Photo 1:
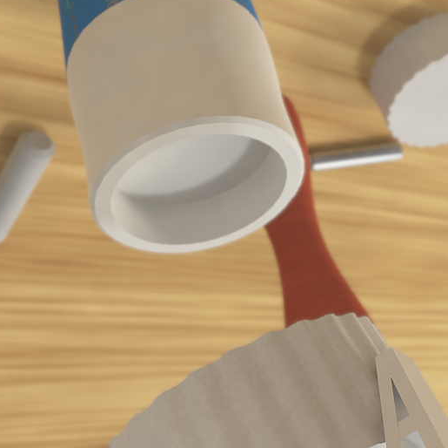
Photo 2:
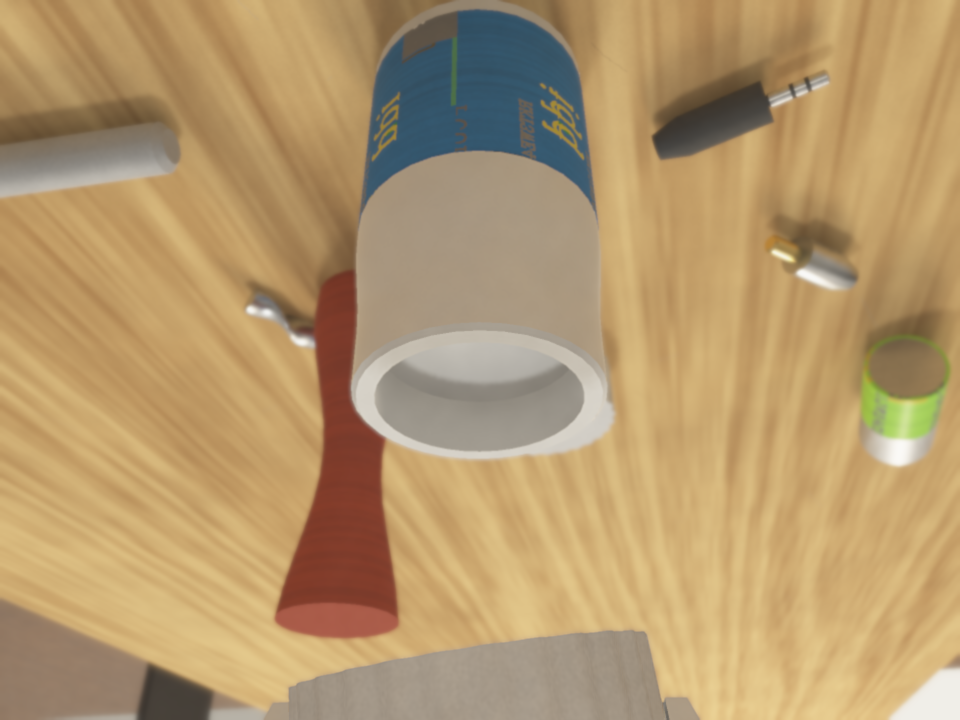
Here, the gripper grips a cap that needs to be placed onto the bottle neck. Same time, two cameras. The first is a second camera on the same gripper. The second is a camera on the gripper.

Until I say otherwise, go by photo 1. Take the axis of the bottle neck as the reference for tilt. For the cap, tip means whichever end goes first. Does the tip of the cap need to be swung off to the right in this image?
Yes.
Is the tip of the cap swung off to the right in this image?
No.
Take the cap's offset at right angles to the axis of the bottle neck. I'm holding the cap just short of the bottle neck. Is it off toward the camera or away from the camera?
It's off away from the camera.
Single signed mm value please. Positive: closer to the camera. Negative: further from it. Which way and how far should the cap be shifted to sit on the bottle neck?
1
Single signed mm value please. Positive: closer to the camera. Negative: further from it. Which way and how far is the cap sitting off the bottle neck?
-1
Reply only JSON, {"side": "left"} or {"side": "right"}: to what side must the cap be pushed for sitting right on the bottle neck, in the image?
{"side": "right"}
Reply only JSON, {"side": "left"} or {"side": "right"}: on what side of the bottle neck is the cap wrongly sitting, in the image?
{"side": "left"}
